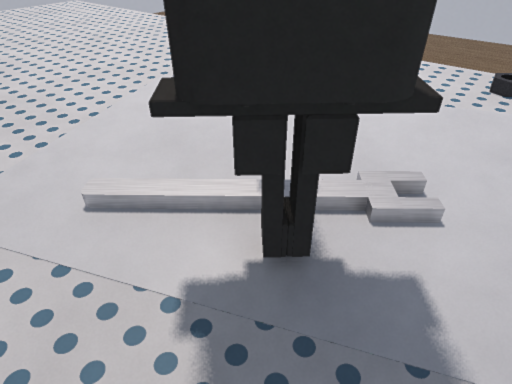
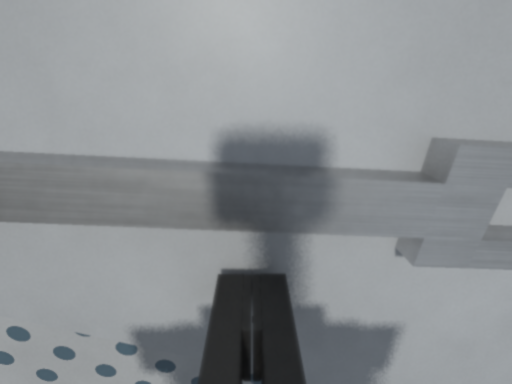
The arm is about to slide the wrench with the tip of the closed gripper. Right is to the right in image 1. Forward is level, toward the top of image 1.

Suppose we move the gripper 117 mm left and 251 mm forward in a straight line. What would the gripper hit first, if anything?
The wrench
